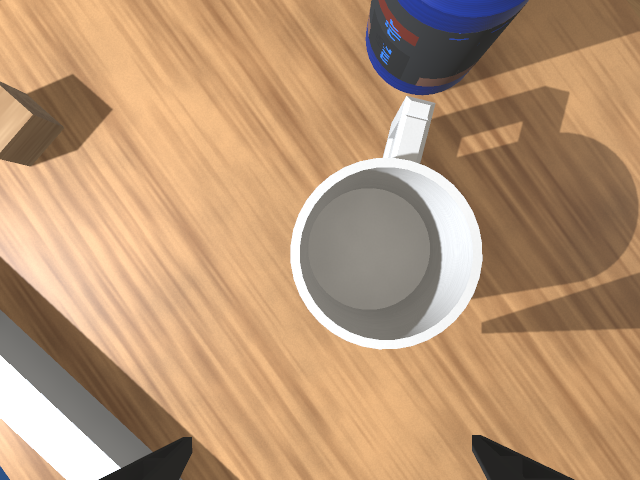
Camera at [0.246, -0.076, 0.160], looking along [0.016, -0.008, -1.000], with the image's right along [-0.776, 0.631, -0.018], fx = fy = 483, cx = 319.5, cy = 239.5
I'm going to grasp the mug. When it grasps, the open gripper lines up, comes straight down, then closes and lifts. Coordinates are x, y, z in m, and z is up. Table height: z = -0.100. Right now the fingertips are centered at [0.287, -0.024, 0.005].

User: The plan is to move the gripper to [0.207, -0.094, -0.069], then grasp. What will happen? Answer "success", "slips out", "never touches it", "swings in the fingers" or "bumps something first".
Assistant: success
